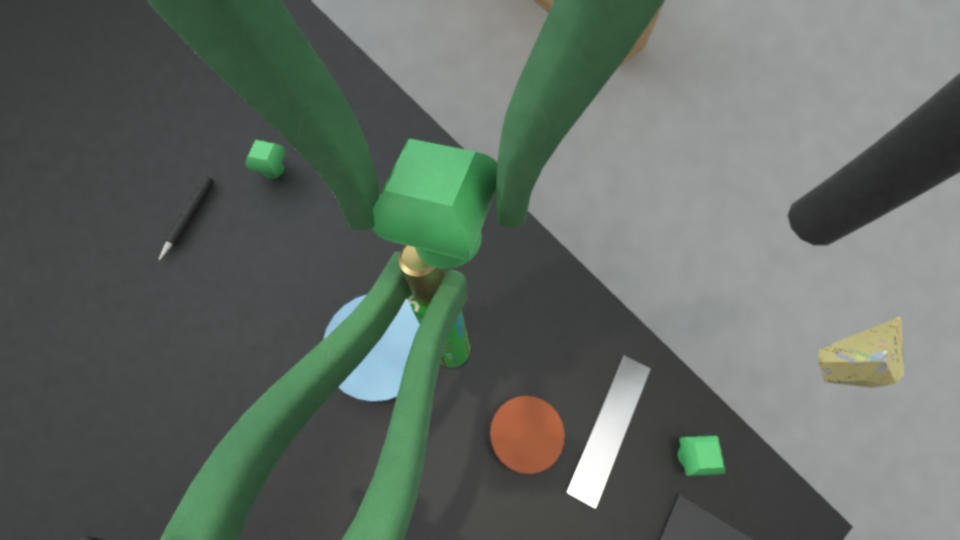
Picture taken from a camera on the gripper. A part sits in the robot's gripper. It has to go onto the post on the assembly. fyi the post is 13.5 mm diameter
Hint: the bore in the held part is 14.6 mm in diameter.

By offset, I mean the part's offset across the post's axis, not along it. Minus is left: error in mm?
10.6 mm
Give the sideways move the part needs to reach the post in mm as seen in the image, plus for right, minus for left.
-10.6 mm
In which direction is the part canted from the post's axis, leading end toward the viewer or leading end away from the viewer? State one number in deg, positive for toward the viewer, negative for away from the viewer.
5
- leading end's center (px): (447, 239)
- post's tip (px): (418, 255)
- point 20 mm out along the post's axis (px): (407, 226)
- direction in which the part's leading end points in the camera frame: [0.09, 0.48, 0.87]
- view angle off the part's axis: 33°
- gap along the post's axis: 5.1 mm
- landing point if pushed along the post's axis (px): (449, 246)
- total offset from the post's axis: 10.6 mm
